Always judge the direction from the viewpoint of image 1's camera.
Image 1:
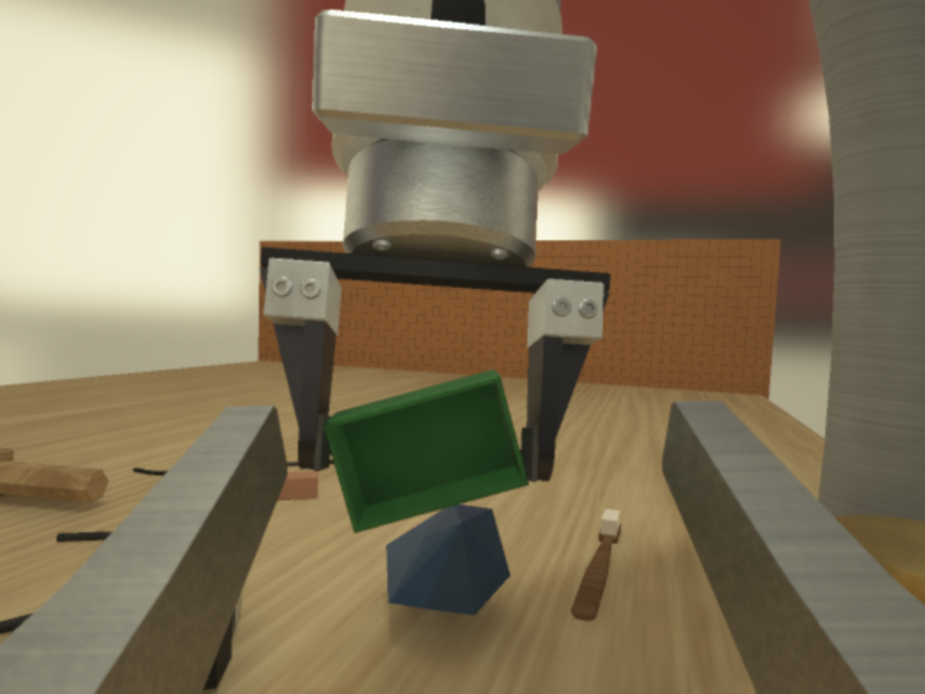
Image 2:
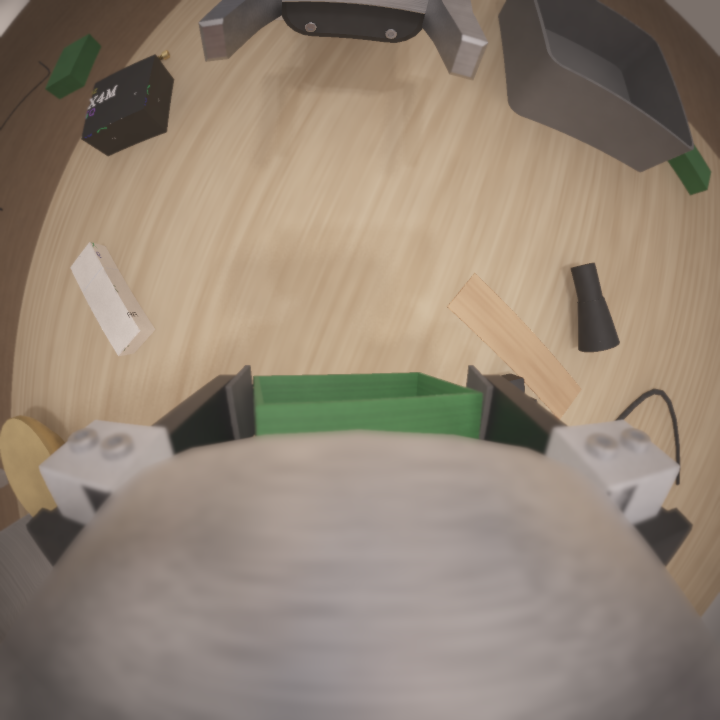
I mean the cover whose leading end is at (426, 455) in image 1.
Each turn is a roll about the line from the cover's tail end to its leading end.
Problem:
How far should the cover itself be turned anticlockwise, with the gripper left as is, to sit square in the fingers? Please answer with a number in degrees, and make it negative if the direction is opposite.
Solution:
-19.0
